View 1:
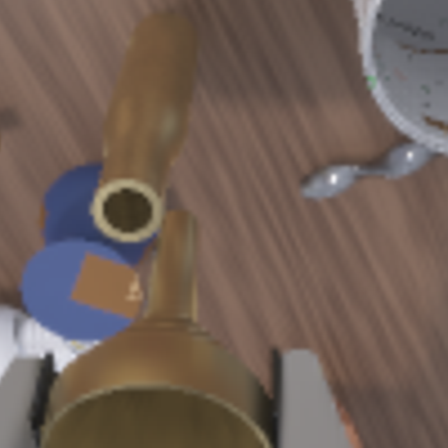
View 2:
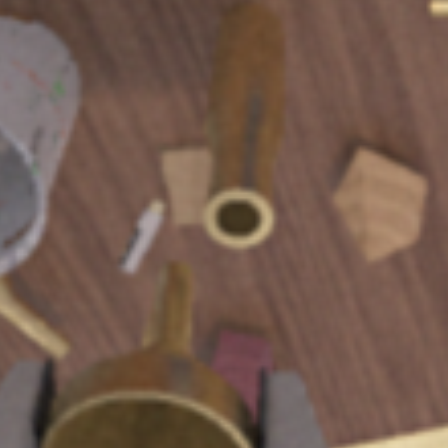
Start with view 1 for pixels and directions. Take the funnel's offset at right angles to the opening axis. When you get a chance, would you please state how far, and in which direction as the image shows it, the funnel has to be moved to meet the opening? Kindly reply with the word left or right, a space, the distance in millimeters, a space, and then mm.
left 11 mm

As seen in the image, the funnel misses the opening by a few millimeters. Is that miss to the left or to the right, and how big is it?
To the right, 11 mm

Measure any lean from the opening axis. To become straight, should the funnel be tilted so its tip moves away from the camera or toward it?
It should be tilted so its tip moves away from the camera.

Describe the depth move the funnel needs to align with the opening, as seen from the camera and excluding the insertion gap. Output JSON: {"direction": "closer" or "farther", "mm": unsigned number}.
{"direction": "farther", "mm": 8}

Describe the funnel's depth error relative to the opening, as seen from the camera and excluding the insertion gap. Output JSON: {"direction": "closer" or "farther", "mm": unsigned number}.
{"direction": "closer", "mm": 8}

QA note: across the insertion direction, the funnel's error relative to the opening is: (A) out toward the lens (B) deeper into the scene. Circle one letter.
A
